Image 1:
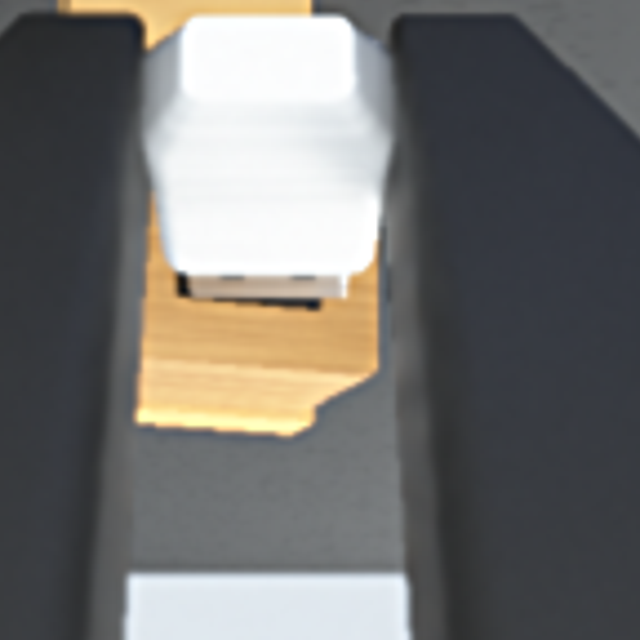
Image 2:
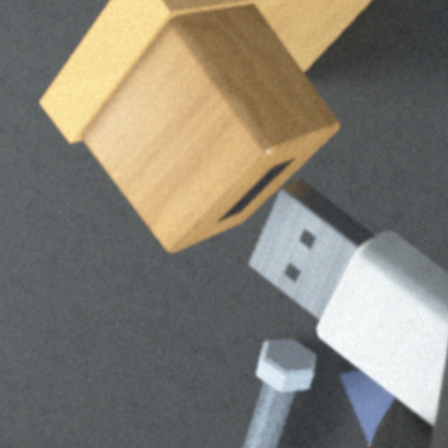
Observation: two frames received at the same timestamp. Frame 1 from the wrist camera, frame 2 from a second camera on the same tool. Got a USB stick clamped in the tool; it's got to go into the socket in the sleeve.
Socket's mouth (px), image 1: x=250, y=274
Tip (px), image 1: x=267, y=270
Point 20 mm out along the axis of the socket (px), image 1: x=342, y=203
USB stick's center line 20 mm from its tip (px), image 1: x=267, y=184
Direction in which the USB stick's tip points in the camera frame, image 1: [-0.01, 0.34, 0.94]
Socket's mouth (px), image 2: x=255, y=190
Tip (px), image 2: x=273, y=221
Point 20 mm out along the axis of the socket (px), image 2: x=355, y=325
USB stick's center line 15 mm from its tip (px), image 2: x=371, y=296
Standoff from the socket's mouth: 4 mm
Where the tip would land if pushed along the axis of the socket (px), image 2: x=251, y=192
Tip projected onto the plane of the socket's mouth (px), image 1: x=249, y=283

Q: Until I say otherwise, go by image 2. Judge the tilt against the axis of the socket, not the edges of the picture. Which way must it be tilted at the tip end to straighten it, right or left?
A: right

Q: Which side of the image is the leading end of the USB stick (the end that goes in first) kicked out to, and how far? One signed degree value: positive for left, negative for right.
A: 16°

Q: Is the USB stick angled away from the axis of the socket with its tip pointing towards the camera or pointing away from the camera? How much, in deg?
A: 12° away

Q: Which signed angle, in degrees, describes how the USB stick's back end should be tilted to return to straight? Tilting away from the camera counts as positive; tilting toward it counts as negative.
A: +12°

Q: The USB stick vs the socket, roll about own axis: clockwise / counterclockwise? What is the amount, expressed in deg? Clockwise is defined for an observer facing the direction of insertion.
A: 0°
